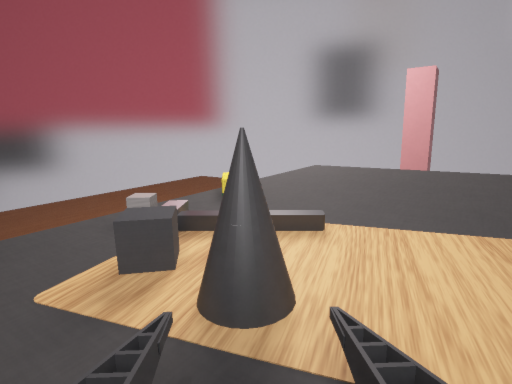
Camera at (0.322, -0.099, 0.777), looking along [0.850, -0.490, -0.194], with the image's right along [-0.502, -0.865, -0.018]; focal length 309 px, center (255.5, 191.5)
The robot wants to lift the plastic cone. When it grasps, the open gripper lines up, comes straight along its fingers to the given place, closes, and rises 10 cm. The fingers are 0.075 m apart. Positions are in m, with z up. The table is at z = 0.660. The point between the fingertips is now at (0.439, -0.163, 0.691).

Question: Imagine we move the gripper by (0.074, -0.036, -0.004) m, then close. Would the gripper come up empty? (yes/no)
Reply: no
